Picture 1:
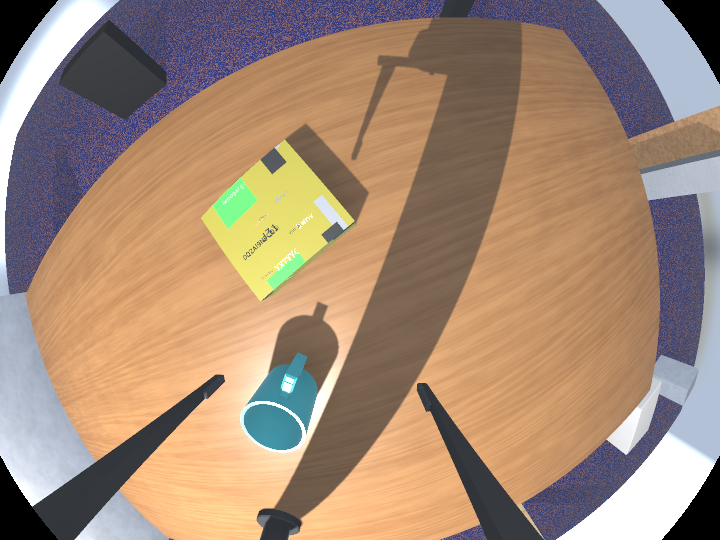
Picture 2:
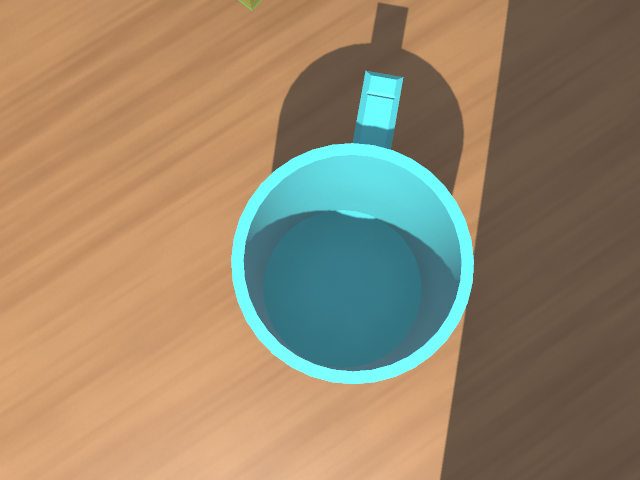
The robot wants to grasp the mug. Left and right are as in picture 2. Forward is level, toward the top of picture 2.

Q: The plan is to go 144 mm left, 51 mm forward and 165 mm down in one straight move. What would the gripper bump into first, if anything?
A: The box
